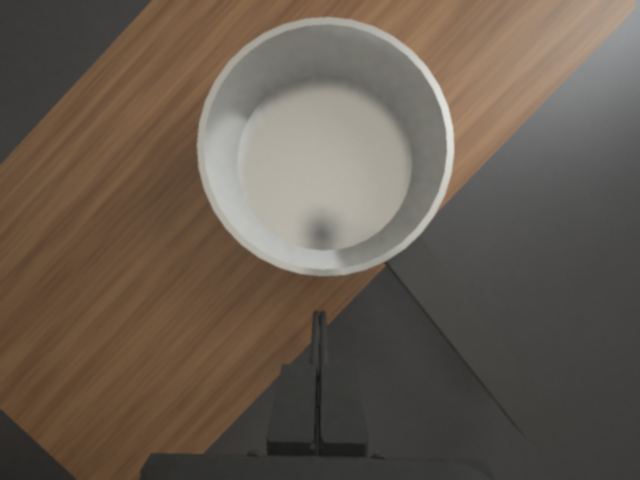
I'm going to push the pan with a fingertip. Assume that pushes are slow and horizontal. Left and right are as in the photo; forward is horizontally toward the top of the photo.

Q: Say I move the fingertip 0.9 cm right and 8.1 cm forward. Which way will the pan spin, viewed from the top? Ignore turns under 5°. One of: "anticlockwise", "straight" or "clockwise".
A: straight

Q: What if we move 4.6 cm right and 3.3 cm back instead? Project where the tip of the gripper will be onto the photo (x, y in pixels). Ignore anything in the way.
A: (394, 380)
